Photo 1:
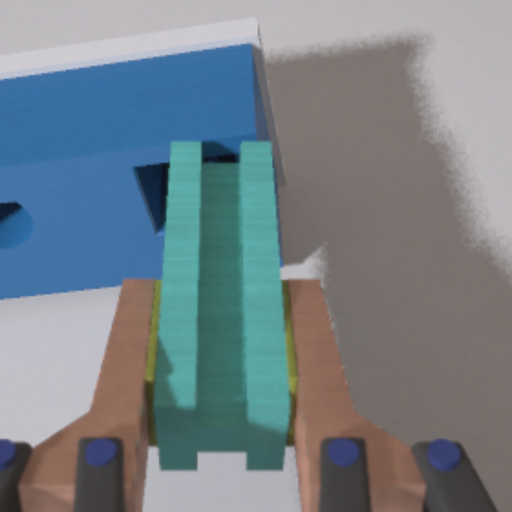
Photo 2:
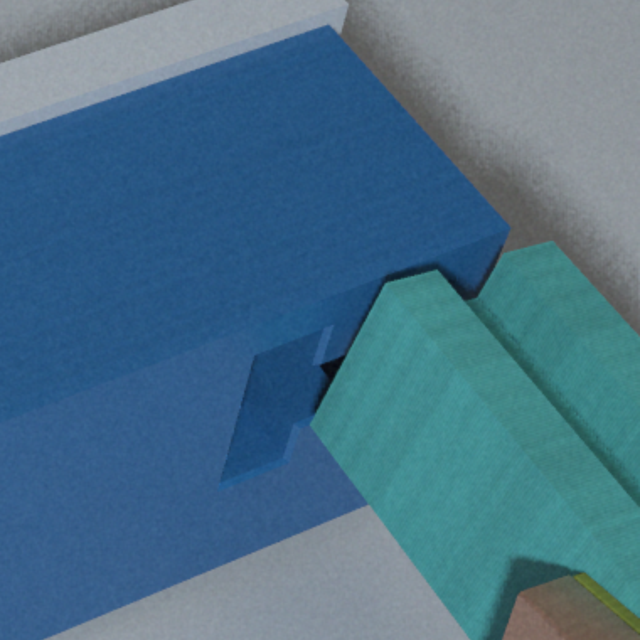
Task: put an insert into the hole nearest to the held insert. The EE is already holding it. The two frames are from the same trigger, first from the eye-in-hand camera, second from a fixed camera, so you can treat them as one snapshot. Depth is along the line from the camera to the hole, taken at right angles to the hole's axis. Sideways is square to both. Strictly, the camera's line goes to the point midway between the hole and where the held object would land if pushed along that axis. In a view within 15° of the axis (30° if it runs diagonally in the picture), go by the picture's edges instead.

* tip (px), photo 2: (428, 334)
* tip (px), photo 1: (221, 177)
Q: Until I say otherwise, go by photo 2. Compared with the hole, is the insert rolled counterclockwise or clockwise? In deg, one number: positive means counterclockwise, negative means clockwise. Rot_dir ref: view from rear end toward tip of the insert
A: -10
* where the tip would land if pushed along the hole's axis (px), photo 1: (221, 167)
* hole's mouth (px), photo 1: (194, 196)
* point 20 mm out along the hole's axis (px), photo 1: (192, 260)
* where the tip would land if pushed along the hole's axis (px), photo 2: (412, 315)
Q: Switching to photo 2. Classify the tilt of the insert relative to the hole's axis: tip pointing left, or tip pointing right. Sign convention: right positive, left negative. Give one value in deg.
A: 0
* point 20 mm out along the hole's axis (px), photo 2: (434, 520)
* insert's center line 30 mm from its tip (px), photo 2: (599, 541)
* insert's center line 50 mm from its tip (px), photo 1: (221, 364)
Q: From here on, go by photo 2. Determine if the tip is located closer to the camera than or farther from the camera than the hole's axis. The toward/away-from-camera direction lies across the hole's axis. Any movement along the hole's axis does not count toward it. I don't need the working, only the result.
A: closer
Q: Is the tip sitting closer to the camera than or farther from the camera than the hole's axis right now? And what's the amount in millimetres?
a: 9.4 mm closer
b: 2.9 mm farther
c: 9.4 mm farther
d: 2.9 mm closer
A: d
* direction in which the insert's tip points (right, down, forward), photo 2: [-0.42, -0.73, 0.54]
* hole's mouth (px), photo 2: (333, 388)
